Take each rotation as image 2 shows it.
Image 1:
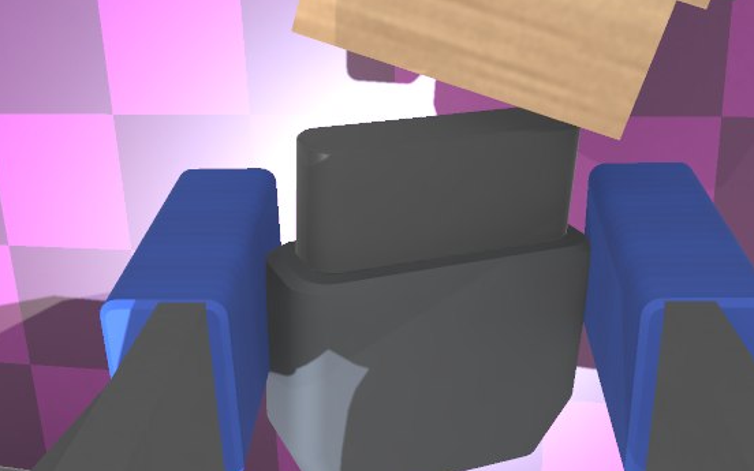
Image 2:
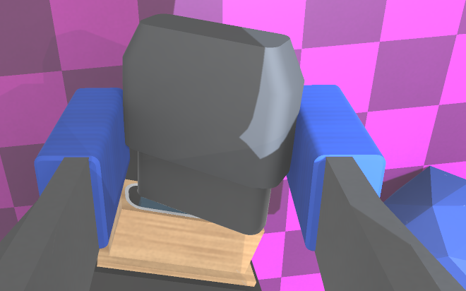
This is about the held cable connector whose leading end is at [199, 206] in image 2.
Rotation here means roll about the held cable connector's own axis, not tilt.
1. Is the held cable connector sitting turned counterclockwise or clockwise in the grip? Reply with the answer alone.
Clockwise
